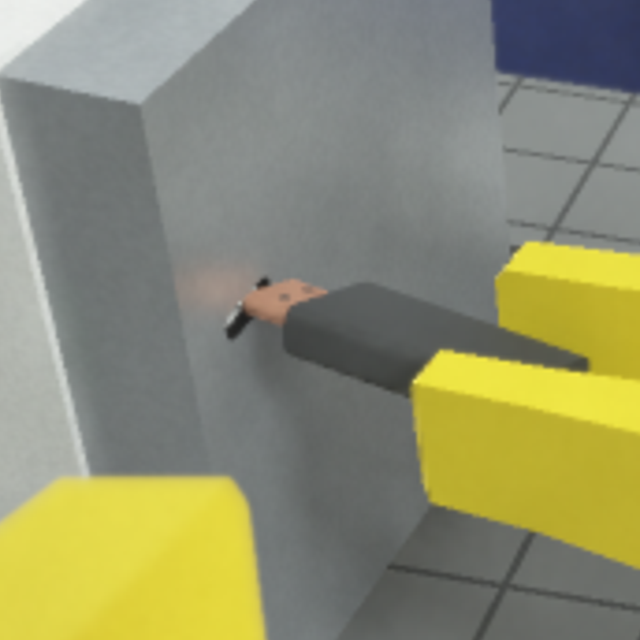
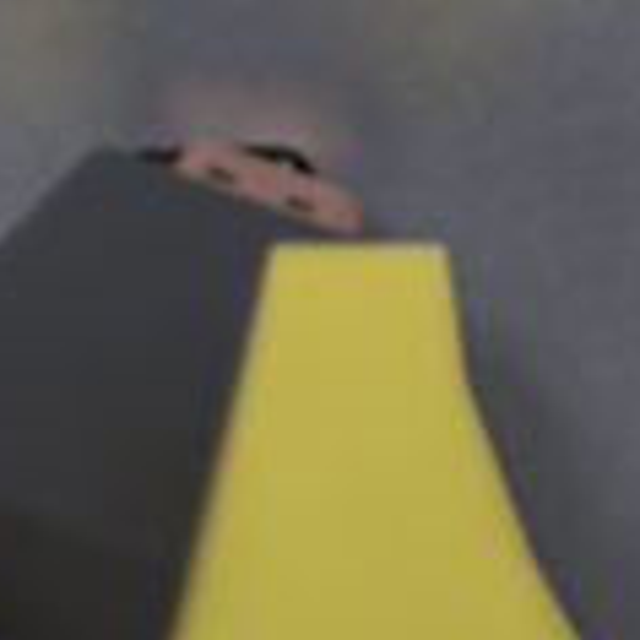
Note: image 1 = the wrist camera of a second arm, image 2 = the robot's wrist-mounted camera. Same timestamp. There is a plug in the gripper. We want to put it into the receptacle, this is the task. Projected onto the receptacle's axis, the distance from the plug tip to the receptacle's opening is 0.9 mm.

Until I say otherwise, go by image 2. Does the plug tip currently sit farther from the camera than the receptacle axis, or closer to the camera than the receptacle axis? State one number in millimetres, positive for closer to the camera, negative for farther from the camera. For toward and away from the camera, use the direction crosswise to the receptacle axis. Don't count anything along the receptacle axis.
+1
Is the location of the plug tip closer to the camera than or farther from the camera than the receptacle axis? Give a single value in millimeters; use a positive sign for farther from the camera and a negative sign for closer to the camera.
-1
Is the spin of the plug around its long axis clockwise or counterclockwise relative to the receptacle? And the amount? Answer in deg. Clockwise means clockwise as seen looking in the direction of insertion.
Clockwise, 19 degrees
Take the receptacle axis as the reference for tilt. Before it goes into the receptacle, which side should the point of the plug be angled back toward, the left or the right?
It should be angled back toward the left.
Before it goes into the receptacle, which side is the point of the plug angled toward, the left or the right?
It's angled toward the right.
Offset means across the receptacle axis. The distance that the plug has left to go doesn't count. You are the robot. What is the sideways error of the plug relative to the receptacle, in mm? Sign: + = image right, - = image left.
+3 mm
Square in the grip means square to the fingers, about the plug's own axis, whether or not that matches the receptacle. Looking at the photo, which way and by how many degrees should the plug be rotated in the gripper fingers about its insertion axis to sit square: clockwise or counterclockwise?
counterclockwise, 18°
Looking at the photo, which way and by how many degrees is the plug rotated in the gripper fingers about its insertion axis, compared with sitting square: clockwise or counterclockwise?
clockwise, 18°
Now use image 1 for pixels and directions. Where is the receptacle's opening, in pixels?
(248, 308)
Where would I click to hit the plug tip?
(269, 296)
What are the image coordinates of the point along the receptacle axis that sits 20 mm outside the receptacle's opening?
(432, 348)
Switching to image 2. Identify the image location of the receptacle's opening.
(215, 182)
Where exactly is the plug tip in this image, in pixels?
(272, 188)
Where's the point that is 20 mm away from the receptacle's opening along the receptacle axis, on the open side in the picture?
(161, 381)
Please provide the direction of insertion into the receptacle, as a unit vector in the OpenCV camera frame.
[0.00, -0.37, 0.93]
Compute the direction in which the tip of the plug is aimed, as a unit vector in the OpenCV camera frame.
[0.18, -0.36, 0.91]
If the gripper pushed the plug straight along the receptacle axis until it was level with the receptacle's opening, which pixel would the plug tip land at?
(274, 181)
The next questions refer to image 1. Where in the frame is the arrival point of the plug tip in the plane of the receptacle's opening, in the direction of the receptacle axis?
(261, 294)
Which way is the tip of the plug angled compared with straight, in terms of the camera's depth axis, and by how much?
Away from the camera, 9°
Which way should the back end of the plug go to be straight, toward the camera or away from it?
Away from the camera, by 9°.
